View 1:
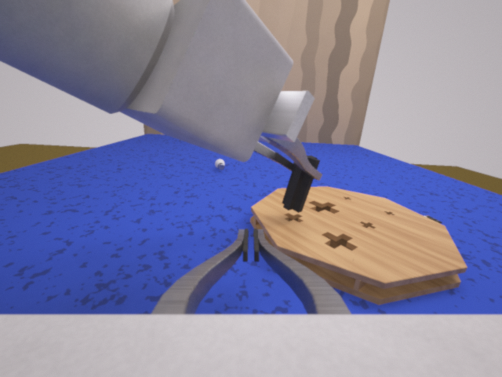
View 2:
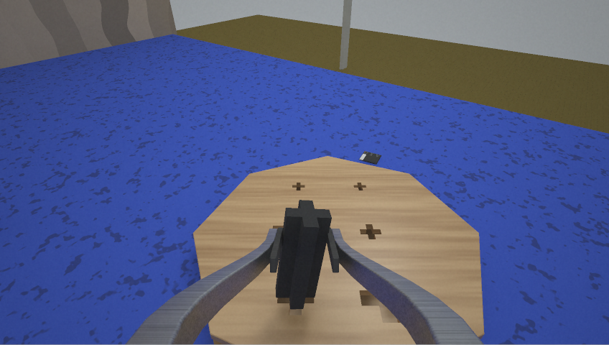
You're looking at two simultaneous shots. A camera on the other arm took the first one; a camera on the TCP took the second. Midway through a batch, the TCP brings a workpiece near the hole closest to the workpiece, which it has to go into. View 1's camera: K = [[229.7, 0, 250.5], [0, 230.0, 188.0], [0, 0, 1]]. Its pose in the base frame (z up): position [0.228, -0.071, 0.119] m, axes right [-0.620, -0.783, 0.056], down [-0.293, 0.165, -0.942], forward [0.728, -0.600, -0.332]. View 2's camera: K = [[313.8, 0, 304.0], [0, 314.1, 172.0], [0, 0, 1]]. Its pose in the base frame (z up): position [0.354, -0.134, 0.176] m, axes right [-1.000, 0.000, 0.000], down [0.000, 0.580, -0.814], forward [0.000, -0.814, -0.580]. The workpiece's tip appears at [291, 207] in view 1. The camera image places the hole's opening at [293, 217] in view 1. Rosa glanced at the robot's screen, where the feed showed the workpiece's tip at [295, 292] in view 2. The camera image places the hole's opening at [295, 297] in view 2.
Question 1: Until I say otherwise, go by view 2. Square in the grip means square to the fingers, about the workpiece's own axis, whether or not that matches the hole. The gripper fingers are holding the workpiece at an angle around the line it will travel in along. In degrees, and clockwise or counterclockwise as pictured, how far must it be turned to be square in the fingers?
6.7 degrees, clockwise

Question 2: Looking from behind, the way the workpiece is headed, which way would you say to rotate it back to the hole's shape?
Clockwise.
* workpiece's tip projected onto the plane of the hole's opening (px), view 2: [295, 305]
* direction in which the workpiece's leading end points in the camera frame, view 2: [-0.13, 0.87, 0.47]

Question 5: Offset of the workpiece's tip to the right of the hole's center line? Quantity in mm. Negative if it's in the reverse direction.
0
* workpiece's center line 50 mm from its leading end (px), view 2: [308, 214]
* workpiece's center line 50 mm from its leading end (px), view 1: [308, 157]
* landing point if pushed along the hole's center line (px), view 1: [290, 218]

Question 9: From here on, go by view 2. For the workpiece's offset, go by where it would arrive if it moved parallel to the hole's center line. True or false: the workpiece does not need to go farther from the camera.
False

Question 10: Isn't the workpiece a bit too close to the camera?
Yes

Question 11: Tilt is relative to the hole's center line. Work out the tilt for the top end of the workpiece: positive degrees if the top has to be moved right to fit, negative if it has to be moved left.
-8.0°

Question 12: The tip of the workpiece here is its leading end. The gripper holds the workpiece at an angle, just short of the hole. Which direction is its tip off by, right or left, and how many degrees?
Left, 8.0 degrees

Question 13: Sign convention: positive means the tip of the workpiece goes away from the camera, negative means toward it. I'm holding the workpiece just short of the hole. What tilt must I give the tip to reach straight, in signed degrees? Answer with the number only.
6.9

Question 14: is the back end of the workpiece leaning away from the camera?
yes
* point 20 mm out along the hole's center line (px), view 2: [295, 275]
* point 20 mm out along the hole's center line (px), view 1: [296, 198]
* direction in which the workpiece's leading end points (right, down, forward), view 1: [-0.24, 0.91, 0.35]

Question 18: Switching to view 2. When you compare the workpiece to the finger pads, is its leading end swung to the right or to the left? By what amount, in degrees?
left, 7.6°
